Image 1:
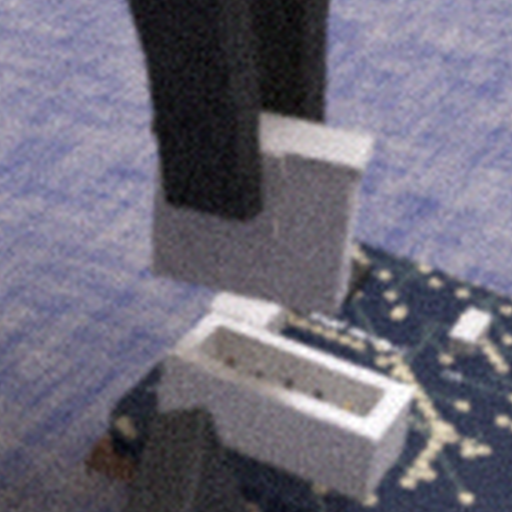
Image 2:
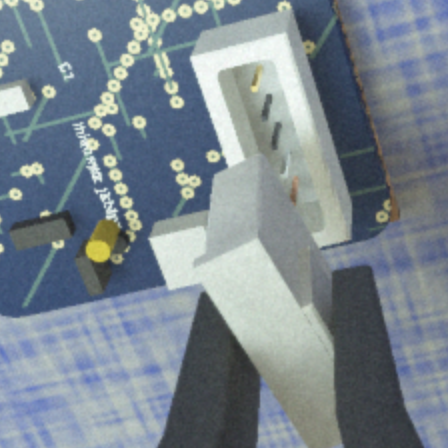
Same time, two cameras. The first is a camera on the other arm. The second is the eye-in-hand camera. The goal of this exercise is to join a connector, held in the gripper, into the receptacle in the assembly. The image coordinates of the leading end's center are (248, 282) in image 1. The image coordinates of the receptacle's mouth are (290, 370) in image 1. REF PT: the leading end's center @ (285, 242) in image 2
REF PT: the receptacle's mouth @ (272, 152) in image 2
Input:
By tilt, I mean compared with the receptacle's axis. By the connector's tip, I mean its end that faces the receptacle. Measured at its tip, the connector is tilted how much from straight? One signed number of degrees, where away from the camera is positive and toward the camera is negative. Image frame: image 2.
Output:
+2°

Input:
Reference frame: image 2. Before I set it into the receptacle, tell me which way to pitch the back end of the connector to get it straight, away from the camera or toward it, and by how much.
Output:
Away from the camera by 2°

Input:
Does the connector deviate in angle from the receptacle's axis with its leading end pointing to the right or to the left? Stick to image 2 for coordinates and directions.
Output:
Left

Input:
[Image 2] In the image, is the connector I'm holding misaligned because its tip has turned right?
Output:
No

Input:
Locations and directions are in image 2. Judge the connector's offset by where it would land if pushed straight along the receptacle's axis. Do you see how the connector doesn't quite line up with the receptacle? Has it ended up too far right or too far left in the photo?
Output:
It's ended up too far right.

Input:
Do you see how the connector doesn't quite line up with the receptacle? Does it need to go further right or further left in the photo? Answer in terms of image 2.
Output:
It needs to go further left.

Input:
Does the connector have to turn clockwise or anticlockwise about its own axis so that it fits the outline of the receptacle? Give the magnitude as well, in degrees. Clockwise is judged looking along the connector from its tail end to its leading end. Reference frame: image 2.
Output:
11 deg clockwise

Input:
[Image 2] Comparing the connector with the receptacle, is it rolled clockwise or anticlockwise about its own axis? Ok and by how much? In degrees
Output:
11 deg anticlockwise

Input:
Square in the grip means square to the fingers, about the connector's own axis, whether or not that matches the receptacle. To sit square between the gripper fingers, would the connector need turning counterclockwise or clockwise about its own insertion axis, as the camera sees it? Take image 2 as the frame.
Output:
Clockwise

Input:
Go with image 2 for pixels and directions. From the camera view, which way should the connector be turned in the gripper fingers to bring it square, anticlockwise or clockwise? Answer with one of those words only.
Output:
clockwise

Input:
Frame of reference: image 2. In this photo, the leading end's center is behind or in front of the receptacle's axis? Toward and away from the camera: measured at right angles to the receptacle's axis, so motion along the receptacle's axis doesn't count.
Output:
Behind

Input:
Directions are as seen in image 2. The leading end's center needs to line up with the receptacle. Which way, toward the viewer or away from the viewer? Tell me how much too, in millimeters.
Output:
6 mm toward
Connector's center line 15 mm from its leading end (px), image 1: (258, 183)
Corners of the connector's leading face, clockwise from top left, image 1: (166, 246), (347, 289), (334, 321), (148, 275)
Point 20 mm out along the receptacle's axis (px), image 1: (311, 236)
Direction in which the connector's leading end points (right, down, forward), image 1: [-0.13, 0.84, 0.53]
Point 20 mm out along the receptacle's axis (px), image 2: (257, 230)
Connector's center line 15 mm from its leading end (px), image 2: (286, 310)
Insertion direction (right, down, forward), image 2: [0.05, -0.40, 0.92]
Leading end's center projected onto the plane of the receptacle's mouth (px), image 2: (291, 202)
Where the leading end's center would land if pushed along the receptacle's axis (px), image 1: (238, 351)

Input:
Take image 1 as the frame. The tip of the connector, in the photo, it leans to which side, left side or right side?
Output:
right

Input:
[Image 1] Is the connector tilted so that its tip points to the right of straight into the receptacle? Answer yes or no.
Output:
yes
